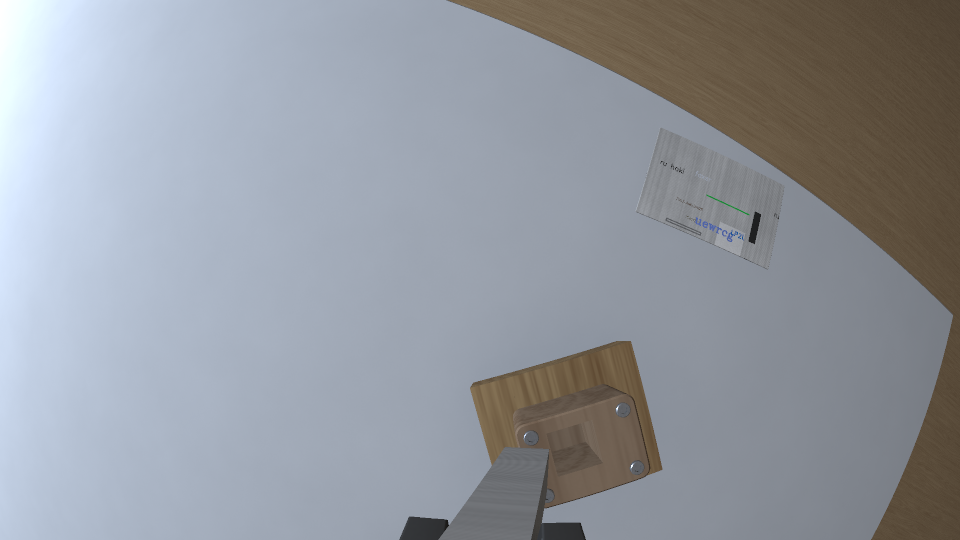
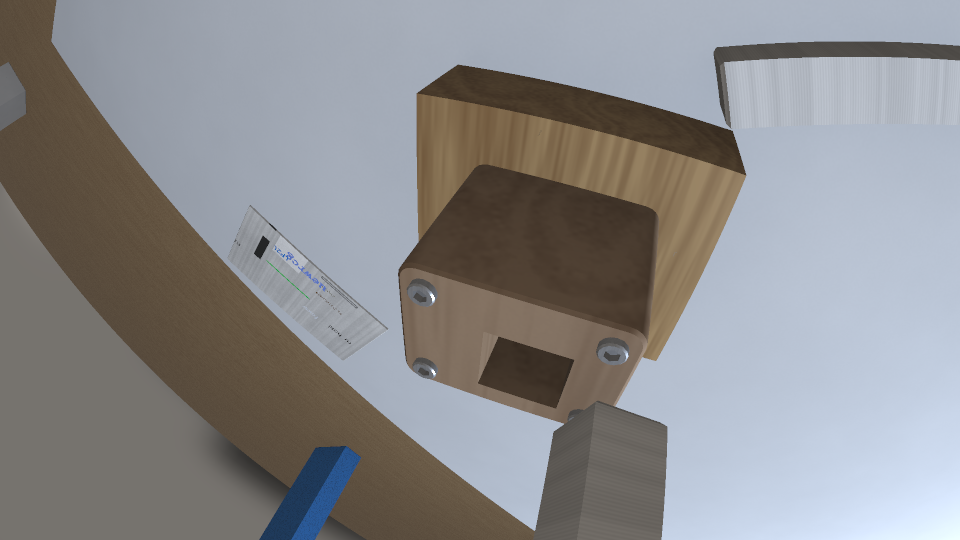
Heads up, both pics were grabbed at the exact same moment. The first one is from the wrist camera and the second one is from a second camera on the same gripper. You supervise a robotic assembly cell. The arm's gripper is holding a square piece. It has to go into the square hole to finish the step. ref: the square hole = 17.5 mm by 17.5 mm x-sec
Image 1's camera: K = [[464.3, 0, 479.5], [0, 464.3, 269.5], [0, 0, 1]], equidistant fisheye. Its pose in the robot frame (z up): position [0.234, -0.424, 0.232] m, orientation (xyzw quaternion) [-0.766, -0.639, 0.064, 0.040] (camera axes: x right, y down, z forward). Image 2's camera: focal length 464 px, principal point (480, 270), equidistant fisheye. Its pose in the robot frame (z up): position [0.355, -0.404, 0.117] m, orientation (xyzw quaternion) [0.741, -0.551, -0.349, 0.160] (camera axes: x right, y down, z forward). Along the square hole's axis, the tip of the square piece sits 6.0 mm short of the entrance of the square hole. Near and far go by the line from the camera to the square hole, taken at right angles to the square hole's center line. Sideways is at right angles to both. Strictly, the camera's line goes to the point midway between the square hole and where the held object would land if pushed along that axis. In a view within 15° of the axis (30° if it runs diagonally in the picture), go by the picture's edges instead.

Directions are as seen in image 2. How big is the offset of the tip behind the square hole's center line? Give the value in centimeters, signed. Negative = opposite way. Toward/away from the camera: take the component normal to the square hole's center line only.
0.1

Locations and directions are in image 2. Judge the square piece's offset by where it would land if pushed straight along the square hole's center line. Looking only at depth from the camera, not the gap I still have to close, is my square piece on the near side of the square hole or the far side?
It's on the far side.

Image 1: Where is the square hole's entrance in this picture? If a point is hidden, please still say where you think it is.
(575, 448)

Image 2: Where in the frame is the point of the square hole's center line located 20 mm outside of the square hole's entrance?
(488, 459)

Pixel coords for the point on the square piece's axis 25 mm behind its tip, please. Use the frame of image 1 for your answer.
(519, 487)

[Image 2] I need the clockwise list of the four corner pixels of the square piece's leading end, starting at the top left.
(561, 427), (598, 400), (660, 422), (618, 445)

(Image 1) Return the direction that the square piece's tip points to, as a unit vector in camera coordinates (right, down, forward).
[0.18, 0.18, 0.97]

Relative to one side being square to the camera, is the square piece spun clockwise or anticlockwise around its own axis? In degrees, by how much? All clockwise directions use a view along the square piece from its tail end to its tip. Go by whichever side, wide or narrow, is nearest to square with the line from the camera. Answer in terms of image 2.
31° clockwise

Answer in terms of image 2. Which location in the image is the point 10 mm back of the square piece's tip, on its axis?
(604, 474)

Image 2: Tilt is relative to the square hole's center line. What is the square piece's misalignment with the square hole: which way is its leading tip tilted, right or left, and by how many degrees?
Left, 7 degrees

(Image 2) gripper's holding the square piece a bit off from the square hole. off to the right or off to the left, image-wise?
to the right

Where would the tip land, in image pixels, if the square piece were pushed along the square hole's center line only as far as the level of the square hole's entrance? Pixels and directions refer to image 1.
(525, 464)

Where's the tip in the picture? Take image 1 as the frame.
(526, 468)

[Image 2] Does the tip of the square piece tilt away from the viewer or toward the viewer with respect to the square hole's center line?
Toward

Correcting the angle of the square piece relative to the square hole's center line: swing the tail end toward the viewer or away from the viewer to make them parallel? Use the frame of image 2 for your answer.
Toward

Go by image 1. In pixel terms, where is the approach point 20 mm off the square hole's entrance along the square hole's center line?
(584, 462)

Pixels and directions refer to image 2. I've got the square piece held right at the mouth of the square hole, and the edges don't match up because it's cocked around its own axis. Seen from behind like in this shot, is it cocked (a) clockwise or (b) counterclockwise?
a

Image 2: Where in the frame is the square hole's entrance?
(522, 373)

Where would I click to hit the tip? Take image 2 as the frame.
(609, 425)

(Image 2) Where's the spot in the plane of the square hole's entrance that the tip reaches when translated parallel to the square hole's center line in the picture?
(614, 399)
